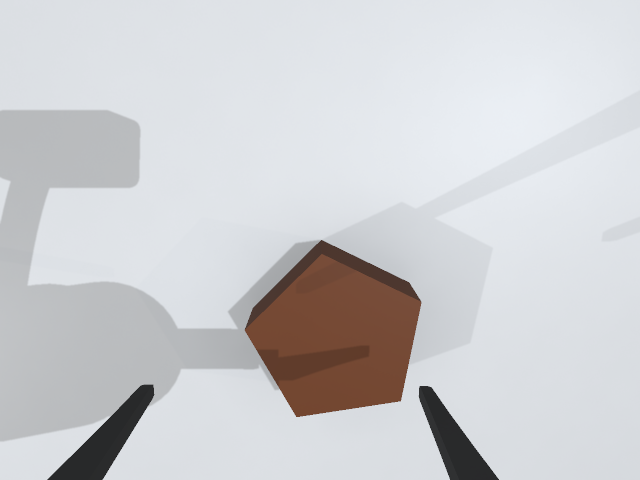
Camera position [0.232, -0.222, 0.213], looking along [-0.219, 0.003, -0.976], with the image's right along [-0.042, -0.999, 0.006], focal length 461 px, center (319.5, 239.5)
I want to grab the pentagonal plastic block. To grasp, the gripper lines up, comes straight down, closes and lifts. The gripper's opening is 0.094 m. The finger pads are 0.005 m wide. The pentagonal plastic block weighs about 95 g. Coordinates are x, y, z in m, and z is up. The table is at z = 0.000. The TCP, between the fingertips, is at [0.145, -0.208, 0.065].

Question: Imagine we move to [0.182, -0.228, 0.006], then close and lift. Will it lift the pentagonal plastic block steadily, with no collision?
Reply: No
